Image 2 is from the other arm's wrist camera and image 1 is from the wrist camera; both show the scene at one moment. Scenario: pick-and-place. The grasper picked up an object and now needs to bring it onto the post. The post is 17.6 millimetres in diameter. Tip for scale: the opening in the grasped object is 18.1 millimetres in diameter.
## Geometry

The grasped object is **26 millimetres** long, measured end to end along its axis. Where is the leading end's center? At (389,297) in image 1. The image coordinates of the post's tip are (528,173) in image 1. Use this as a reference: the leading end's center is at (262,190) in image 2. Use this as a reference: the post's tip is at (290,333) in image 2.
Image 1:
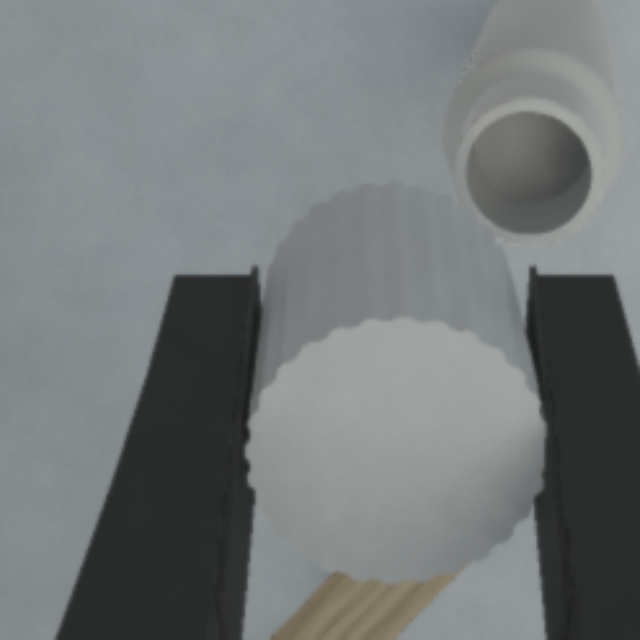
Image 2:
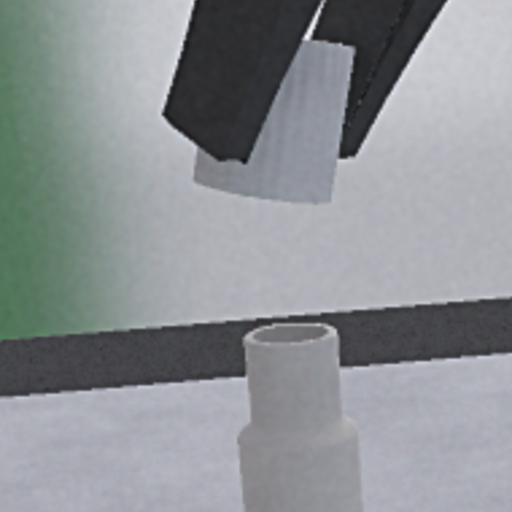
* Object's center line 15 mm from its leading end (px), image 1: (393,381)
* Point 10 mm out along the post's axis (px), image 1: (525,195)
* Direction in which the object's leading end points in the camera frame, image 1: [-0.03, -0.27, 0.96]
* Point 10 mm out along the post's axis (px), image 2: (286,281)
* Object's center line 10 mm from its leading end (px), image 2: (270,131)
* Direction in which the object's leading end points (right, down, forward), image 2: [-0.15, 0.94, 0.29]
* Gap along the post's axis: 28.7 mm
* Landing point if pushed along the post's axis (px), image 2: (274,352)
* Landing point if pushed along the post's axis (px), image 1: (420,217)
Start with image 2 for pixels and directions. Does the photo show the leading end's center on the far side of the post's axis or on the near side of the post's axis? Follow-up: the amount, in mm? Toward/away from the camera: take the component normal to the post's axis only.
13.2 mm to the near side
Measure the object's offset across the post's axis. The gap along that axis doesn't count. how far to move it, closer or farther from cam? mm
farther, 13.2 mm
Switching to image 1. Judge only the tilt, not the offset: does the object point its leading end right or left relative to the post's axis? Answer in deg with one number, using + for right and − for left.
-9
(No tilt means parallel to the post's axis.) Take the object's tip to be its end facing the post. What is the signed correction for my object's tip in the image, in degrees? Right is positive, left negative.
9°
